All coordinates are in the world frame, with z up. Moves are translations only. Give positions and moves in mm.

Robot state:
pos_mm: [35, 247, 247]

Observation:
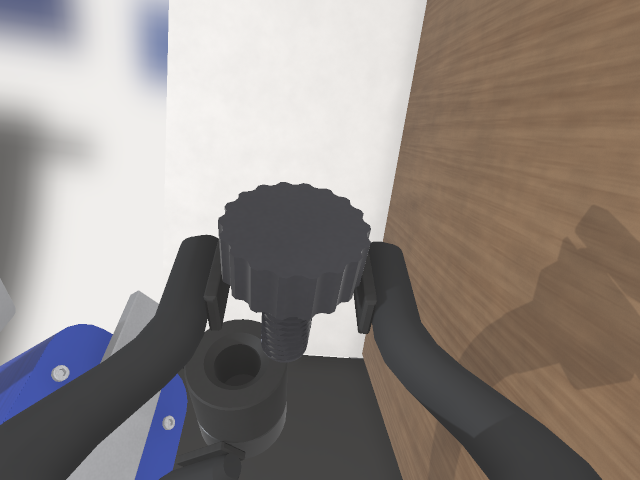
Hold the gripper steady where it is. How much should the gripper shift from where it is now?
[0, 0, 0]
